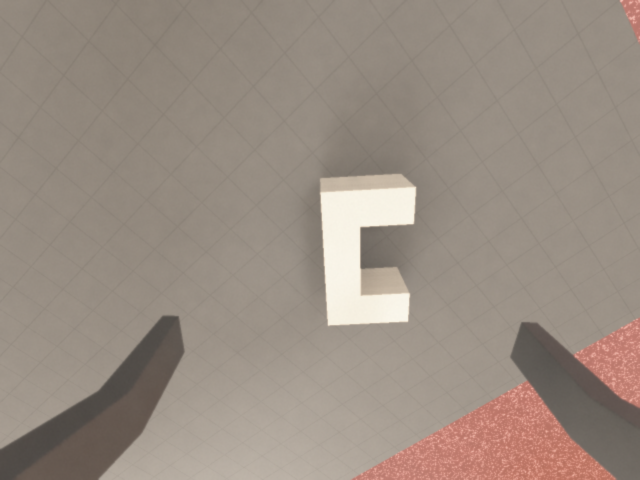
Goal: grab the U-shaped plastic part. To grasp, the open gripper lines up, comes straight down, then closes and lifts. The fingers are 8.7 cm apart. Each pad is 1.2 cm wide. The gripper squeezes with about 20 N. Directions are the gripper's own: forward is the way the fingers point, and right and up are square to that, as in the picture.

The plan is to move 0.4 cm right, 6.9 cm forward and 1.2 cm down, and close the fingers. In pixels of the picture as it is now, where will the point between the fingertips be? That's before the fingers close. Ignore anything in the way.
(344, 260)

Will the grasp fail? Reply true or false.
true

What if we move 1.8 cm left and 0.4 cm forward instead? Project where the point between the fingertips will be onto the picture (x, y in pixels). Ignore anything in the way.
(282, 325)

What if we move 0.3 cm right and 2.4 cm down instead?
(353, 404)

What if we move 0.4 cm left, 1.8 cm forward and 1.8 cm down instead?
(331, 344)

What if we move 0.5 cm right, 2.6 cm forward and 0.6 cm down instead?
(357, 300)

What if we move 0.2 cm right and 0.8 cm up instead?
(361, 313)

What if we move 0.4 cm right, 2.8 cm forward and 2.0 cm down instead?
(351, 330)

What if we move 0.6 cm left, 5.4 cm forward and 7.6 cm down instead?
(318, 387)

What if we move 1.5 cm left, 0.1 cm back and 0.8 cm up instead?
(294, 312)
